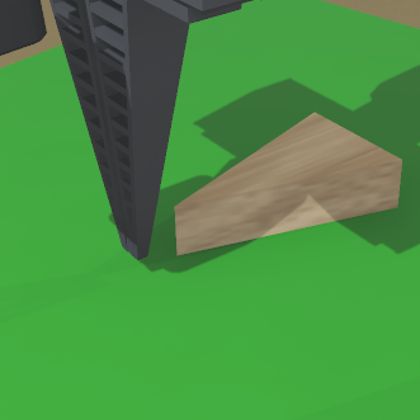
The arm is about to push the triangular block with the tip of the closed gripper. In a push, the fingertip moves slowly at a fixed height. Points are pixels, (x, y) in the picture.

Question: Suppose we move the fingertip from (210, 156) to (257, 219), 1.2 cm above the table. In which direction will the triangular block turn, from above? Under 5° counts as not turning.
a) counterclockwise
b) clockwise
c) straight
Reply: a
